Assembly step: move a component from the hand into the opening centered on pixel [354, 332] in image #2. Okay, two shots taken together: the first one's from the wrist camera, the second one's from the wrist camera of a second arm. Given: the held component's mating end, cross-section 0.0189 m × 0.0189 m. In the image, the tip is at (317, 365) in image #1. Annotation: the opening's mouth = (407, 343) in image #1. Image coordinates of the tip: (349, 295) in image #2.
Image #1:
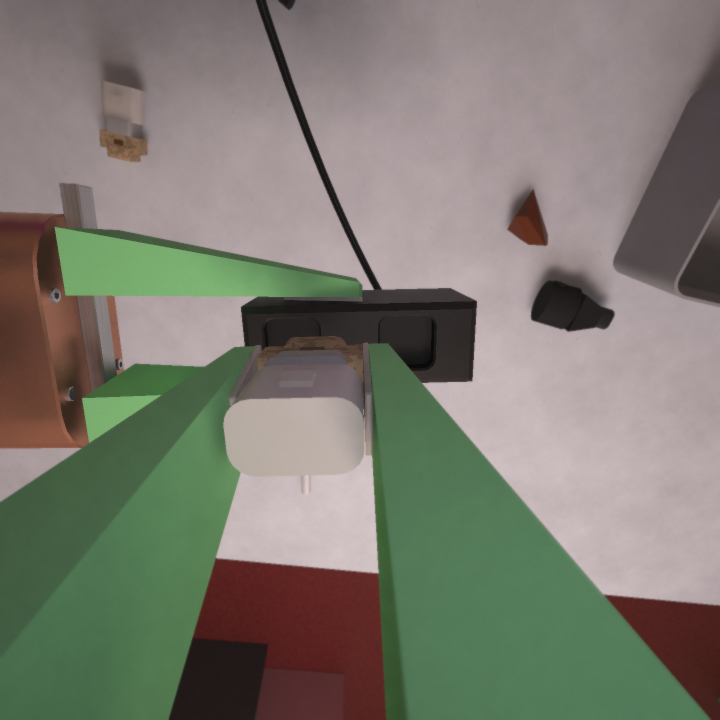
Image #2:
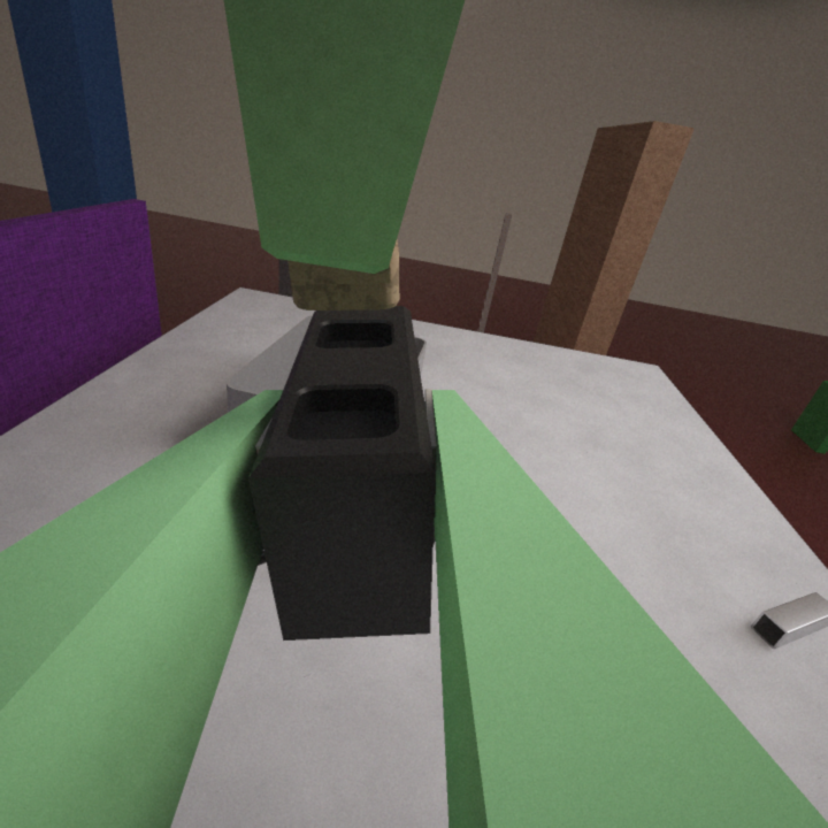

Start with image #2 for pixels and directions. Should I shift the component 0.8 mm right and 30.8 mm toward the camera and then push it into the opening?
Not yet. That move goes the wrong way. Shift the component 0.8 mm right and 30.8 mm away from the camera. Then push it straight in.
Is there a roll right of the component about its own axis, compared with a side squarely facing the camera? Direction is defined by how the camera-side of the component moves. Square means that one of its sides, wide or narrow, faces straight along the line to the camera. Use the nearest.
No
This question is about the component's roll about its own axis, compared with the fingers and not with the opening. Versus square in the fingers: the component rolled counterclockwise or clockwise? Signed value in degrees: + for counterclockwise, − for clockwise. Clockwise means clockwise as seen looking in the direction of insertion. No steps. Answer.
0
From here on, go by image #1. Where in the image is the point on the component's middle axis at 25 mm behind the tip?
(308, 393)
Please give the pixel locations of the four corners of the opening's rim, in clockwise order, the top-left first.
(379, 317), (435, 315), (433, 368), (380, 369)
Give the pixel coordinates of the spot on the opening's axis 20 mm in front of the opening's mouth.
(415, 358)
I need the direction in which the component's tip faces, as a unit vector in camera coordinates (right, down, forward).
[-0.01, -0.28, 0.96]
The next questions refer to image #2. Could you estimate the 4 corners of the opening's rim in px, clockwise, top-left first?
(322, 321), (391, 320), (392, 346), (313, 347)
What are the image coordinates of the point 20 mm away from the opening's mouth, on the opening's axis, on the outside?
(350, 255)
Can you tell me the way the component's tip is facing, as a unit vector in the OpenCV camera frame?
[0.00, 0.86, 0.51]
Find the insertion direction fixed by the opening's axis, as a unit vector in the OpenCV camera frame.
[0.00, 0.86, 0.50]
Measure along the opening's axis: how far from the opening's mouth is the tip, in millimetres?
19.1 mm
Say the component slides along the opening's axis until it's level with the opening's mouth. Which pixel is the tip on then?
(354, 384)
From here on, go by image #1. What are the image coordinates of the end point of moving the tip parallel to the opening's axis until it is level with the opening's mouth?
(321, 349)
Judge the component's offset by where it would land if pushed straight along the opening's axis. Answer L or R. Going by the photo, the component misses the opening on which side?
L
